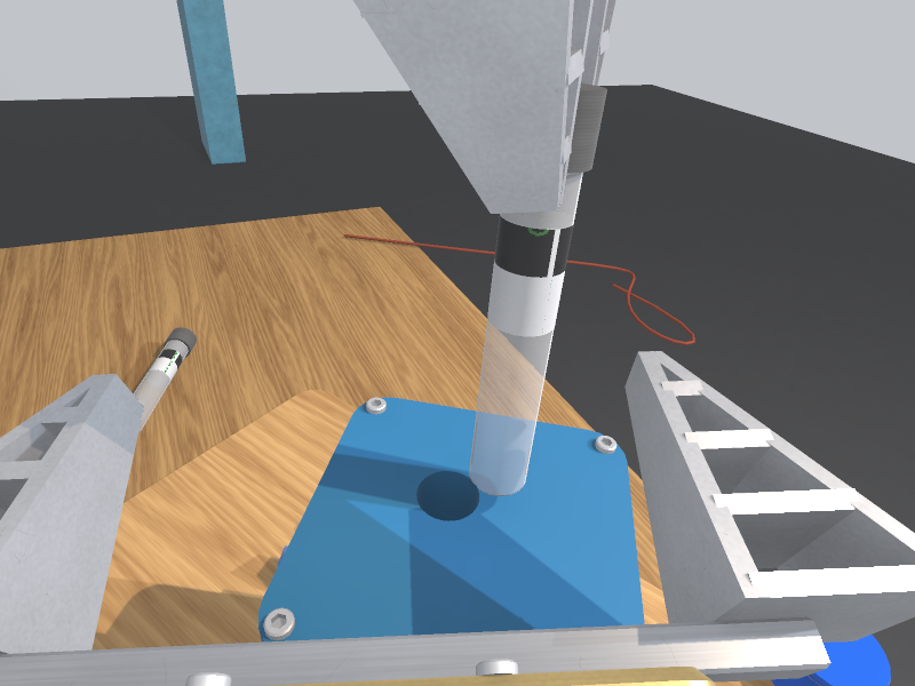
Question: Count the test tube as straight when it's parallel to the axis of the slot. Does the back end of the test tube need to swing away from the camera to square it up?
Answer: No
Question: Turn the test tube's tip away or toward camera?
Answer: away
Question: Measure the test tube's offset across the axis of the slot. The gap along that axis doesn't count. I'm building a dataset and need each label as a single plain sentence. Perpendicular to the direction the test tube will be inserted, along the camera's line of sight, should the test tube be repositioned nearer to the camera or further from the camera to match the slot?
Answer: It should be repositioned nearer to the camera.
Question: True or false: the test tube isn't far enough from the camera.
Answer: False
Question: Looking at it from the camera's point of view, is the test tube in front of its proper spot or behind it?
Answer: behind
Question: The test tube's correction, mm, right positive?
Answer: -10.9 mm
